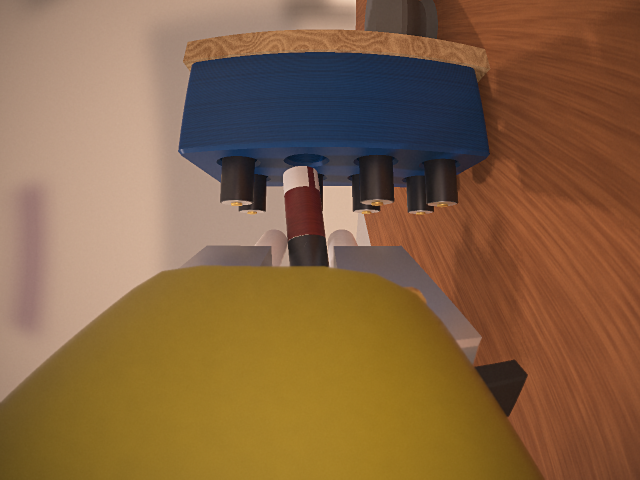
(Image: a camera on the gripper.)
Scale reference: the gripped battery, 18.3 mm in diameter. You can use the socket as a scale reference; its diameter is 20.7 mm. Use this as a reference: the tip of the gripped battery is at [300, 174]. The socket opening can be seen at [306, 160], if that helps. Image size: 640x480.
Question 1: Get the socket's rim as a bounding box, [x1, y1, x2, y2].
[287, 154, 325, 166]
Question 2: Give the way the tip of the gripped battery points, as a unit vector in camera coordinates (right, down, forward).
[-0.11, -0.94, 0.32]
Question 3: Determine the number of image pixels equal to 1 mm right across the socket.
1.9
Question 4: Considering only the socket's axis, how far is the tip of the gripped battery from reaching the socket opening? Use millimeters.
8.2 mm
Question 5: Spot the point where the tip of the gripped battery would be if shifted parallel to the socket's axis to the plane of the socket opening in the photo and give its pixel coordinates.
[300, 159]
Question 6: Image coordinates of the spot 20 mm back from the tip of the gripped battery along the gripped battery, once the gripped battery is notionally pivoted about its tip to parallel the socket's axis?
[299, 212]
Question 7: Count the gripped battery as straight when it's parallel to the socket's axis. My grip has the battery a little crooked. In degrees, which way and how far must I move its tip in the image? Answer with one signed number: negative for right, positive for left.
-5°
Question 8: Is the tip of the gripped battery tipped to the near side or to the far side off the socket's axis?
Far side
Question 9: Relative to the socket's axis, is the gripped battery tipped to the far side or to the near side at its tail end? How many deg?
17° to the near side
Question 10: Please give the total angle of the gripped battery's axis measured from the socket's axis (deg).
18
